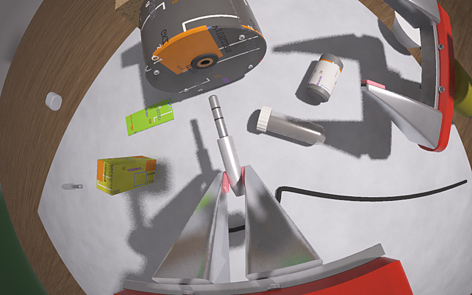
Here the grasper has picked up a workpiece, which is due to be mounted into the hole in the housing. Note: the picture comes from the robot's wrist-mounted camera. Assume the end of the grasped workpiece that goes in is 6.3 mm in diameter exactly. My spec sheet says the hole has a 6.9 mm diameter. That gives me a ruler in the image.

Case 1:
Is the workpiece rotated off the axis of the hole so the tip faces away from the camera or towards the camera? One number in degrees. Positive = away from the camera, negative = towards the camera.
0
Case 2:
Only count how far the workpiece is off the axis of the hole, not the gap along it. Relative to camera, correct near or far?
Near
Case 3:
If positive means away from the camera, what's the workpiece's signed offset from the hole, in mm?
+3 mm
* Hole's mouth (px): (205, 62)
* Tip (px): (212, 96)
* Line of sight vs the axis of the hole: 61°
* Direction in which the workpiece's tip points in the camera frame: [-0.28, -0.96, 0.04]
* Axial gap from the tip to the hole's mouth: 25 mm
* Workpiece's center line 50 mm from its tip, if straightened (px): (232, 167)
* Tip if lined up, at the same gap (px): (213, 94)
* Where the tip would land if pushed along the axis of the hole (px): (203, 65)
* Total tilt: 0°
